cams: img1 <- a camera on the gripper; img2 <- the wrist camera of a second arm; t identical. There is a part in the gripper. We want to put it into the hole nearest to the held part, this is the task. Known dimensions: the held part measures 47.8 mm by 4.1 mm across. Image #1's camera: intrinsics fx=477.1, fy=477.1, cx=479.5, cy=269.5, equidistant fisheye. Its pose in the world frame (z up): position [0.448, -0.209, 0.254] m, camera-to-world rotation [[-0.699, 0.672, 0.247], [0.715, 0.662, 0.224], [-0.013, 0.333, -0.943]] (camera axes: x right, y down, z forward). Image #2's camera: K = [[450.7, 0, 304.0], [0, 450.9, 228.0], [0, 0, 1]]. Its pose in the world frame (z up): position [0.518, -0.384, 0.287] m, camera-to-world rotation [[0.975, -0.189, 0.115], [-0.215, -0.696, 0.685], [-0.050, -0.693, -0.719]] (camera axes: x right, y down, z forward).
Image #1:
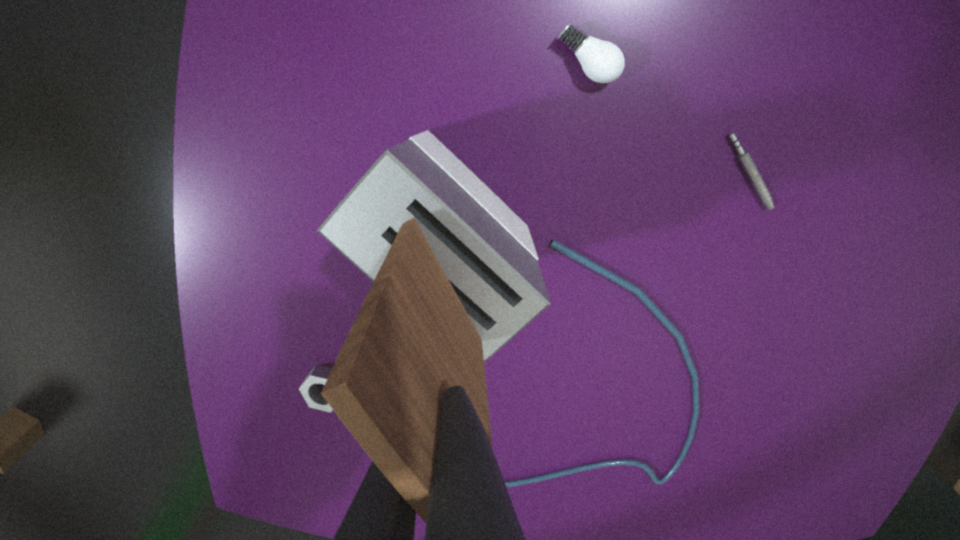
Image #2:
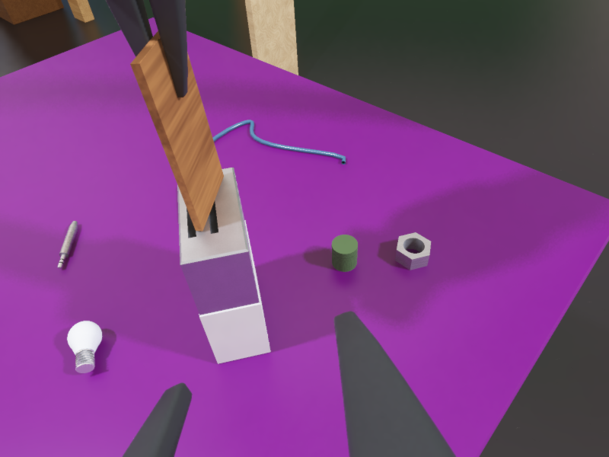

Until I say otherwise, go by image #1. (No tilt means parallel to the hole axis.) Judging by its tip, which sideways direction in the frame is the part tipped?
Left

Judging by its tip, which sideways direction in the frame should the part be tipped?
Right

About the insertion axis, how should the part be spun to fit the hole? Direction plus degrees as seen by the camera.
CCW 19.3°

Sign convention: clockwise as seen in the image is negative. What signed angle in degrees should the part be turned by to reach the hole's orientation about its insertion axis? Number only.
19.3

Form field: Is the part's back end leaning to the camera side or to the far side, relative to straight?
The back end leans 1.7° to the camera side.

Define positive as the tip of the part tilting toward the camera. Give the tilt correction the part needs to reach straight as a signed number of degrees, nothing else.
1.7

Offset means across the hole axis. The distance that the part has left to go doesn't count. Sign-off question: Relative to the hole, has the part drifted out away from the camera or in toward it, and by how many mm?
Out away from the camera, 1 mm

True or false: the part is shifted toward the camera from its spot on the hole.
False
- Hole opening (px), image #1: [440, 280]
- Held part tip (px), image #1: [443, 283]
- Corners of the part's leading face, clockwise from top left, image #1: [402, 223], [414, 217], [481, 339], [471, 344]
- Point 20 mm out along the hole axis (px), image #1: [433, 304]
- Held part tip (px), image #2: [210, 202]
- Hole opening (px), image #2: [211, 204]
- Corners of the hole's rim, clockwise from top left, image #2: [204, 179], [212, 178], [218, 232], [210, 234]
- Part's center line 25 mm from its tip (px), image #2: [199, 168]
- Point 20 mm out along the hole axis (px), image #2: [204, 178]
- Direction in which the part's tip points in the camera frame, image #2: [0.10, 0.70, 0.71]
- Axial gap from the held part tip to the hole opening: 0 mm
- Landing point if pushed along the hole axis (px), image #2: [210, 202]
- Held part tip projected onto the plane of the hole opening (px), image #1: [443, 283]

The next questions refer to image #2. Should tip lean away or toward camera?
away

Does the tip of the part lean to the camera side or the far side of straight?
It leans to the camera side, by 1.8°.

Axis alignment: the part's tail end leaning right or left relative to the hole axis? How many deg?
Left, 2.7°

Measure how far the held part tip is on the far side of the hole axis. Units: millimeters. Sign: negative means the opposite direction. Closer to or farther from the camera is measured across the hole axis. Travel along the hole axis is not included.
2

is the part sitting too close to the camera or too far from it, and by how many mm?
too far from the camera, 2 mm
